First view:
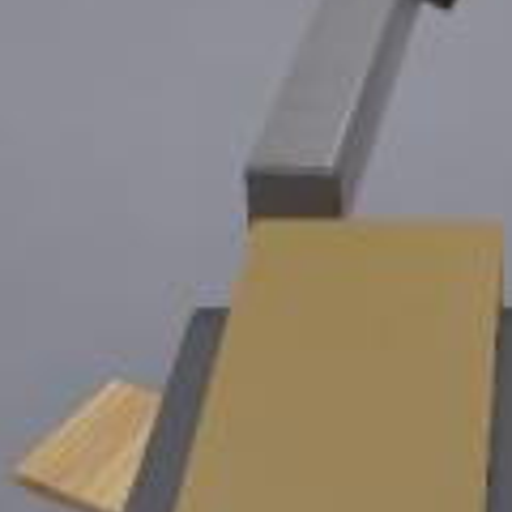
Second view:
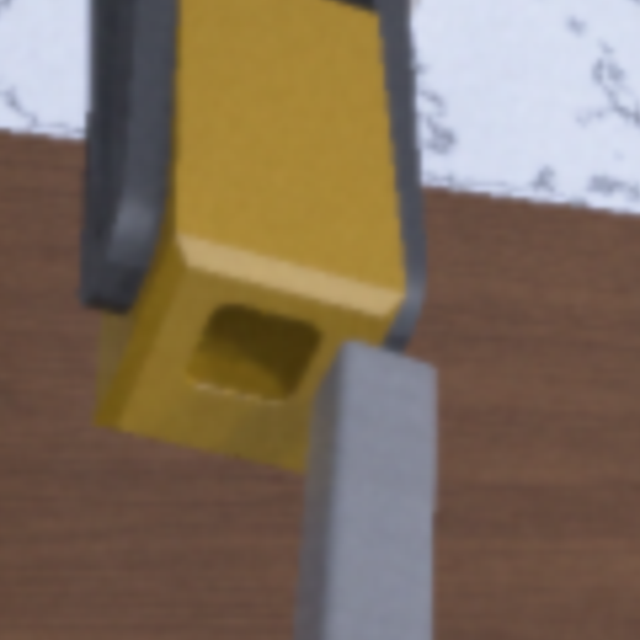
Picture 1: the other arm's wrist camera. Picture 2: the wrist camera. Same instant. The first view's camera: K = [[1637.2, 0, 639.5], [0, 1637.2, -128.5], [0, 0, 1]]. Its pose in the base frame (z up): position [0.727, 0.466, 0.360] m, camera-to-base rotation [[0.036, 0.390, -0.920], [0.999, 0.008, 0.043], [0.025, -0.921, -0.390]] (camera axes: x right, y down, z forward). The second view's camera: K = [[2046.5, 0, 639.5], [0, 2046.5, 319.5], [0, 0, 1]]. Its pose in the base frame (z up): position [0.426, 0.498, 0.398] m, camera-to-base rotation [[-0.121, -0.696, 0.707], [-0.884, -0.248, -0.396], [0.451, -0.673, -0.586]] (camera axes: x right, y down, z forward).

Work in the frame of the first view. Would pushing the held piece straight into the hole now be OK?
Not yet. Tilt the held piece's rear end 5° left, pivoting on its tip. Move the held piece 11.9 mm right and 3.5 mm away from the camera. Then guide it straight in.
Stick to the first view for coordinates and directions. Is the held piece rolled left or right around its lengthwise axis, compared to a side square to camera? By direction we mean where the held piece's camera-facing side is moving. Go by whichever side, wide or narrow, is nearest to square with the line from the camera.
left
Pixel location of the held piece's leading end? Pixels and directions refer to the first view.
(292, 208)
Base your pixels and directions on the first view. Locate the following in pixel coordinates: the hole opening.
(388, 293)
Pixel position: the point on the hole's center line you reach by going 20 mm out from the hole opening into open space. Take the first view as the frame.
(405, 177)
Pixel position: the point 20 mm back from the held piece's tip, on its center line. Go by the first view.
(332, 103)
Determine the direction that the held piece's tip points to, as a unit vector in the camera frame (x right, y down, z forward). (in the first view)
[-0.05, 0.44, -0.90]
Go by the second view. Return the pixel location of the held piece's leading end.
(373, 384)
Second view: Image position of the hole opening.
(253, 355)
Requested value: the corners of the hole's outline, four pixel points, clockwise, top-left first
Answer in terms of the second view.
(218, 300), (327, 328), (288, 406), (181, 381)
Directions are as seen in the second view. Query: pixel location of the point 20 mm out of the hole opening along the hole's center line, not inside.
(256, 488)
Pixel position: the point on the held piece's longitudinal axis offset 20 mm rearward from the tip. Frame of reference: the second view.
(367, 518)
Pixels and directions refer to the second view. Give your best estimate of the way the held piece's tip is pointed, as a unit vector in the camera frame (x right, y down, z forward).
[-0.07, -0.63, 0.77]
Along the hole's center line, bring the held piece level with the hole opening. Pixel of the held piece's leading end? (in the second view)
(370, 340)
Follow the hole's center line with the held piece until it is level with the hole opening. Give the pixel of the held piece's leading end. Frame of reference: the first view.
(282, 250)
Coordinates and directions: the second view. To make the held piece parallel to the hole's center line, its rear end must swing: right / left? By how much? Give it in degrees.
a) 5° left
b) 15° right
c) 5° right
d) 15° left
c
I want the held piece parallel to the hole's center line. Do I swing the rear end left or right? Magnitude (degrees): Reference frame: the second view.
5° right
